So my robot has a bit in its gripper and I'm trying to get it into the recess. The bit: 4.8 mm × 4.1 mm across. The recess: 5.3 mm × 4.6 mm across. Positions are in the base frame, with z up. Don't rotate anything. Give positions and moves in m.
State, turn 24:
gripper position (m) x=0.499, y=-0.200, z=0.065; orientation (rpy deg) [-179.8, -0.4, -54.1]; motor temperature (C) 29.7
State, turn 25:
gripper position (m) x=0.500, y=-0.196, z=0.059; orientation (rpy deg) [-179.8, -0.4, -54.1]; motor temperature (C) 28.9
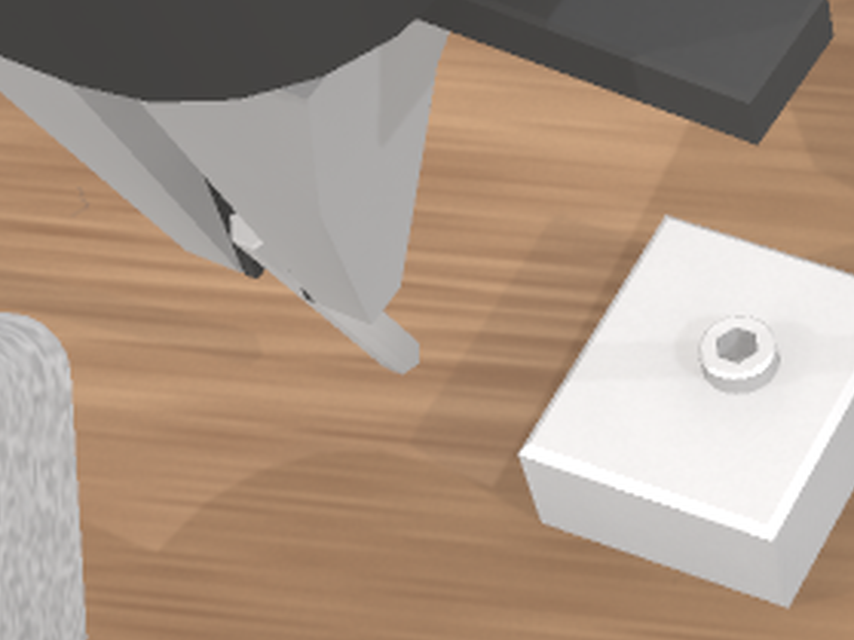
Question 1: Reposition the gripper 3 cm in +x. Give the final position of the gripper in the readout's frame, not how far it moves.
x=0.530, y=-0.196, z=0.059
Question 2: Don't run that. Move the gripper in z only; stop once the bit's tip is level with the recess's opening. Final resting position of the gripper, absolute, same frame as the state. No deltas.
x=0.500, y=-0.196, z=0.056
